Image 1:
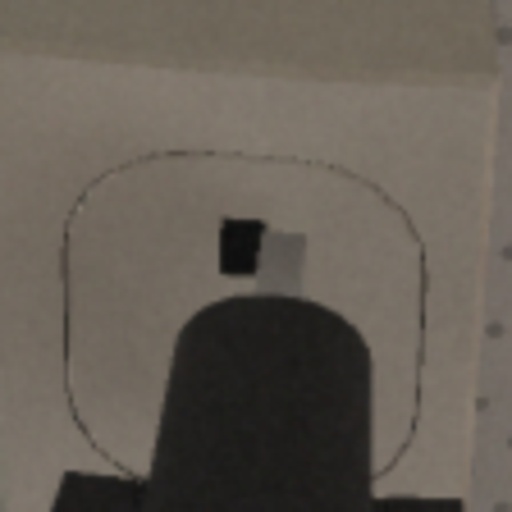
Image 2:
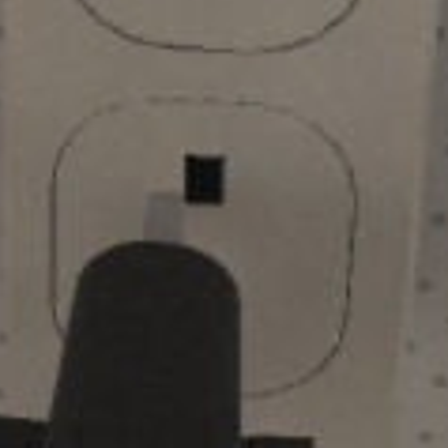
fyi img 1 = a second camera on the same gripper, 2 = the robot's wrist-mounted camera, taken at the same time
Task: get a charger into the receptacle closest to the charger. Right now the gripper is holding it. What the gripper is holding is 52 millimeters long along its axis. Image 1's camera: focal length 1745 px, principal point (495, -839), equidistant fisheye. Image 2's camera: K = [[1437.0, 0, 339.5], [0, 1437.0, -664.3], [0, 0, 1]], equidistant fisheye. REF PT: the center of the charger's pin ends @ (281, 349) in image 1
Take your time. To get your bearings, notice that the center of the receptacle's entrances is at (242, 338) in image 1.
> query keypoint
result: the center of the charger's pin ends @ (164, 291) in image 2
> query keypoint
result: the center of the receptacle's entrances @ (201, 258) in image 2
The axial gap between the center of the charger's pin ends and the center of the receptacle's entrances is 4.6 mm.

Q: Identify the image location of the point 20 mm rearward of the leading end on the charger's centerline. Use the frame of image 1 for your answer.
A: (269, 472)
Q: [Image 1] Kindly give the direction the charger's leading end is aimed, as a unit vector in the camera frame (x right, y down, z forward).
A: [-0.06, 0.08, 1.00]
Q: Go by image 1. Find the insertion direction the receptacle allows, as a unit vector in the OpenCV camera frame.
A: [-0.06, 0.08, 1.00]
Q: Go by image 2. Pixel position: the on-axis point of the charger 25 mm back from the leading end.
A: (152, 419)
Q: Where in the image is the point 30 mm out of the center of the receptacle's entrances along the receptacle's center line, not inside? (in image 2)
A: (192, 409)
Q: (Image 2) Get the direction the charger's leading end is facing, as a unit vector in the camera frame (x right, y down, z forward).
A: [-0.06, 0.08, 1.00]
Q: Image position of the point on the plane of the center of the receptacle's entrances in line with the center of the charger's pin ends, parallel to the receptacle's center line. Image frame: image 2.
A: (166, 270)
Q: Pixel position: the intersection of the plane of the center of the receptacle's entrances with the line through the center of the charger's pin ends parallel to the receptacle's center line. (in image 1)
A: (283, 324)
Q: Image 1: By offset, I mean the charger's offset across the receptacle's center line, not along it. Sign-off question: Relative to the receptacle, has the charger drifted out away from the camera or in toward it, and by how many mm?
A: In toward the camera, 2.4 mm
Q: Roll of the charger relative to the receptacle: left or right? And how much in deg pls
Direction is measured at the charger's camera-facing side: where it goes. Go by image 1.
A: 0°
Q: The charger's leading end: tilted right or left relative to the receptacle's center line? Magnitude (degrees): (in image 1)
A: 0°
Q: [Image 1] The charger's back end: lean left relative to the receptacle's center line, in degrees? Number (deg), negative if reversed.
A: 0
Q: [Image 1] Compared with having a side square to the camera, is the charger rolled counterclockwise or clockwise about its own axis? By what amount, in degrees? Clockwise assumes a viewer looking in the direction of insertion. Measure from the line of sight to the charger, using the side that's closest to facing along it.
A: counterclockwise, 3°
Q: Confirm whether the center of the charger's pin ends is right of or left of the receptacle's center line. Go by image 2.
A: left
